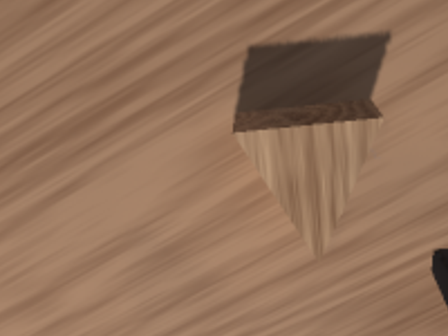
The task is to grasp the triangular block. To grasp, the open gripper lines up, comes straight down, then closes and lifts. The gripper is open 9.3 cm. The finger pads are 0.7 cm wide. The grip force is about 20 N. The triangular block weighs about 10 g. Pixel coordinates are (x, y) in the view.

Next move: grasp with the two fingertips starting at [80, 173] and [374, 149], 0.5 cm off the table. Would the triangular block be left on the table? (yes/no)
no
